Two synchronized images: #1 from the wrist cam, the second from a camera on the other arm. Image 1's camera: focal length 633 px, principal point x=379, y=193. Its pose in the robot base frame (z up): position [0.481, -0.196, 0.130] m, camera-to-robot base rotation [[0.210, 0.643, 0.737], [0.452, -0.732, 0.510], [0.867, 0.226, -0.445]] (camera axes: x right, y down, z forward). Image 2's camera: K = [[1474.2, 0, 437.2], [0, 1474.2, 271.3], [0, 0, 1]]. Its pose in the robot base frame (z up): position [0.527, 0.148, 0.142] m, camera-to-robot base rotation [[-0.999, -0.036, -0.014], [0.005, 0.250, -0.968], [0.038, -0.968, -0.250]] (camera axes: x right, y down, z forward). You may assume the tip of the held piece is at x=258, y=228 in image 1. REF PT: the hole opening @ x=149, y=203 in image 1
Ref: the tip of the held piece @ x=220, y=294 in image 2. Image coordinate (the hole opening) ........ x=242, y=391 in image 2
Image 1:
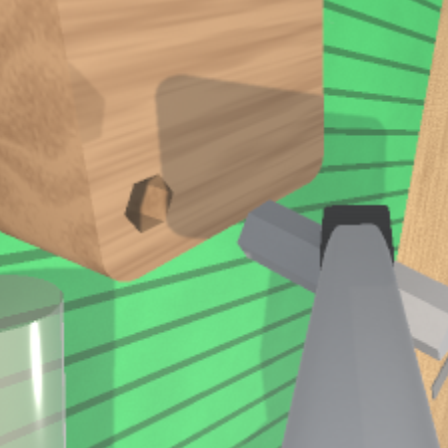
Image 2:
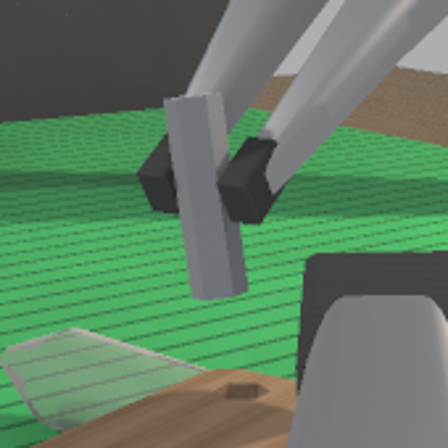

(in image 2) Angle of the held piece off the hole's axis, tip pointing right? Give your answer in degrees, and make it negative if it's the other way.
8
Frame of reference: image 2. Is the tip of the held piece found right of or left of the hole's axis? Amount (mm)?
4.6 mm left
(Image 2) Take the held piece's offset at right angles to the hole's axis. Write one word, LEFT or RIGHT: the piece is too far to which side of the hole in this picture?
LEFT
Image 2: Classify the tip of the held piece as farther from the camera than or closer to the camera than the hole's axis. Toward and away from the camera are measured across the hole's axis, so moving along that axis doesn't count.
Closer
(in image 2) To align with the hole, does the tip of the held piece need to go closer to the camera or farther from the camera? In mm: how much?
3.6 mm farther
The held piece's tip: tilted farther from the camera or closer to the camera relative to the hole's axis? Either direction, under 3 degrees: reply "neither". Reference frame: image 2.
Closer
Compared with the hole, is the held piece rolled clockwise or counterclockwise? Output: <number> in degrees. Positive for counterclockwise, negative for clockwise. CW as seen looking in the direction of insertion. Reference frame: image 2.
4
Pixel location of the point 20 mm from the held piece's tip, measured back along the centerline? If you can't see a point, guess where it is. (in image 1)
x=345, y=273
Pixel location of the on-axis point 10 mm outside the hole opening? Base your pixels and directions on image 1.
x=186, y=215
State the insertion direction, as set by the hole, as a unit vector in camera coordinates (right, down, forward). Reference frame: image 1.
[-0.87, -0.23, 0.44]
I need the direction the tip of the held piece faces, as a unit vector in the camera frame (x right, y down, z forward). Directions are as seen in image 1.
[-0.85, -0.38, 0.37]
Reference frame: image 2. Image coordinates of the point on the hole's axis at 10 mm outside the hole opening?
x=242, y=346
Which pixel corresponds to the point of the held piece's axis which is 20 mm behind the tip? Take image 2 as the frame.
x=207, y=200
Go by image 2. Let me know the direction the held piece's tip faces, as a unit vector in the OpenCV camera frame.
[0.11, 0.98, 0.17]
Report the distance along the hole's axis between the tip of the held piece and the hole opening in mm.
22.6 mm
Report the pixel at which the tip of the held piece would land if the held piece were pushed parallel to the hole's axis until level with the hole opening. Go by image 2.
x=220, y=396
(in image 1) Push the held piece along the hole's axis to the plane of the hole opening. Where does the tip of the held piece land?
x=172, y=200
